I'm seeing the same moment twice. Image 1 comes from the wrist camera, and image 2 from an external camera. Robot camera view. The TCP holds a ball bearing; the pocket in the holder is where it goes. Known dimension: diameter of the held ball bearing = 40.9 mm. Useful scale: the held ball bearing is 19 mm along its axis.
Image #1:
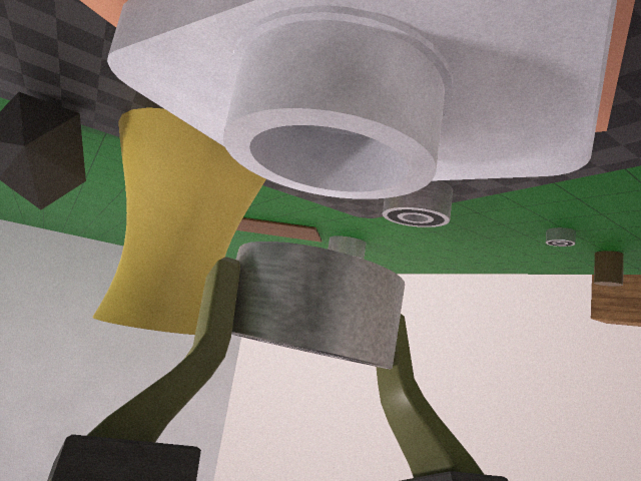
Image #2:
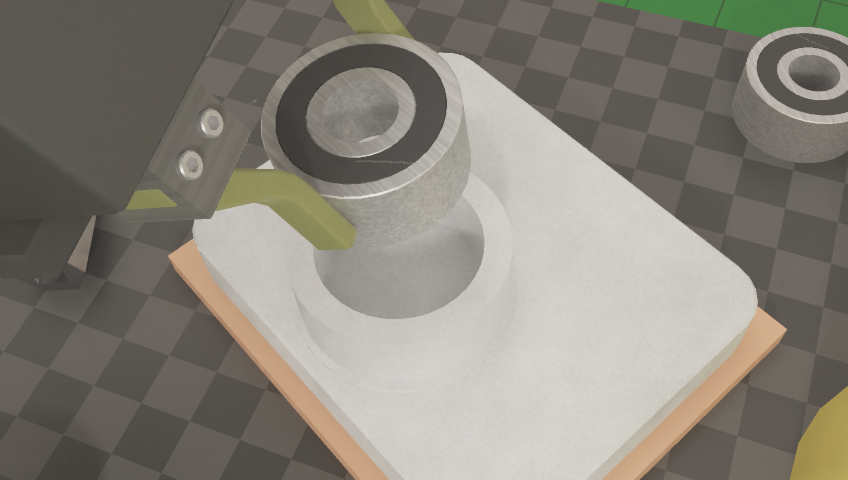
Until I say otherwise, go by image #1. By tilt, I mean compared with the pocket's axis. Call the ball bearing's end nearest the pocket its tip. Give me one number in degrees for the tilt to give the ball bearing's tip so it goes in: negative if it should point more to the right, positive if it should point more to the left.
+3°
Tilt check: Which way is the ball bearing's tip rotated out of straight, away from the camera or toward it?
The tip is rotated 5° away from the camera.
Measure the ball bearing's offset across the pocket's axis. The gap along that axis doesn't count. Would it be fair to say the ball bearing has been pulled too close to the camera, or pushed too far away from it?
pulled
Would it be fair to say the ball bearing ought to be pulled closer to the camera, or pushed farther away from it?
pushed
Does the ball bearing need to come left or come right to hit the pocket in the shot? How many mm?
Left, 2.5 mm
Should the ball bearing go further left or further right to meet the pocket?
left
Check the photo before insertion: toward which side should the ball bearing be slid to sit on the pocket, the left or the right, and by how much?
The left, 2.5 mm
